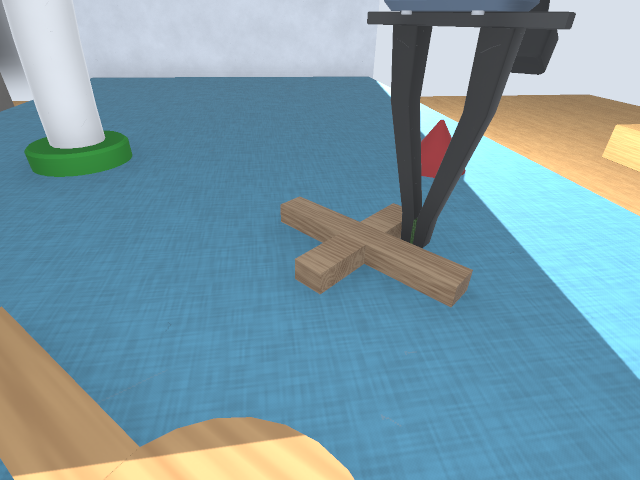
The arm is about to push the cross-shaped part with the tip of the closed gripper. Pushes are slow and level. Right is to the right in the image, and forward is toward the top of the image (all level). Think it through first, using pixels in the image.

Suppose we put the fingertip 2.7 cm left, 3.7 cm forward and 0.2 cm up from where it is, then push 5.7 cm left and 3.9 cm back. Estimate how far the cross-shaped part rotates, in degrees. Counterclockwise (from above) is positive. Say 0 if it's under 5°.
Center of mass: [362, 242]
Path: [368, 211] to [287, 237]
Looking along the push, its line passes 3.1 cm right of the center of mass.
Pushing on the right turns it counterclockwise.
Answer: 34
